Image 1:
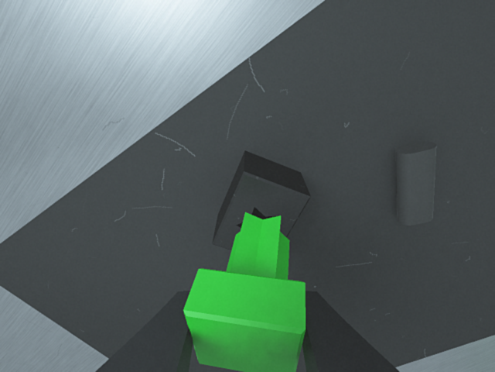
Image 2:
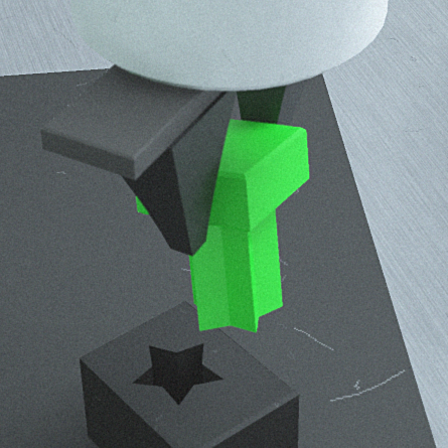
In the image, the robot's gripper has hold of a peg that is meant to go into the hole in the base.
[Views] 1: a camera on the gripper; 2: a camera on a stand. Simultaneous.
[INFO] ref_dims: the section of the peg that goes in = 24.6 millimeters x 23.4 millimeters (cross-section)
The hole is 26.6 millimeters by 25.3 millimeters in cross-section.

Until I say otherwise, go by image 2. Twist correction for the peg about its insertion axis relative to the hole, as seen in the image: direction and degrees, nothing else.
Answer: clockwise 22°
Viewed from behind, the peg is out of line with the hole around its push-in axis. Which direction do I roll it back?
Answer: Clockwise
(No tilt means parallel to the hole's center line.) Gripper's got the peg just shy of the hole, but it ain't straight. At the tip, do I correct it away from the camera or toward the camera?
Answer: Away
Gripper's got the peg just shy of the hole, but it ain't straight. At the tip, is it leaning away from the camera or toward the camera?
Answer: Toward
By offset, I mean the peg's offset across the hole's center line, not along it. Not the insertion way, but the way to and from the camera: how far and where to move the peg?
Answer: 10 mm farther from the camera
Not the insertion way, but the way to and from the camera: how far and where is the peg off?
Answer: 10 mm too close to the camera
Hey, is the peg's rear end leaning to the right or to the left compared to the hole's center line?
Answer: Left
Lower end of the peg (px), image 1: [262, 231]
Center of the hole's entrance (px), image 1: [259, 226]
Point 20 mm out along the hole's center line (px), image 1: [261, 249]
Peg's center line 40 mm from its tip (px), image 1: [248, 319]
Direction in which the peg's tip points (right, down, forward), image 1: [0.16, -0.58, 0.80]
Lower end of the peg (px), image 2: [235, 312]
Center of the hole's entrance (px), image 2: [177, 370]
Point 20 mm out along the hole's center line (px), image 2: [174, 319]
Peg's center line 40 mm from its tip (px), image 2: [222, 177]
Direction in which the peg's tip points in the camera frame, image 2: [0.11, 0.91, 0.40]
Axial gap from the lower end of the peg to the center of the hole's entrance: 31 mm
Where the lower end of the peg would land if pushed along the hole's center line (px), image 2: [236, 393]
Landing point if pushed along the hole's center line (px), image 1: [260, 197]
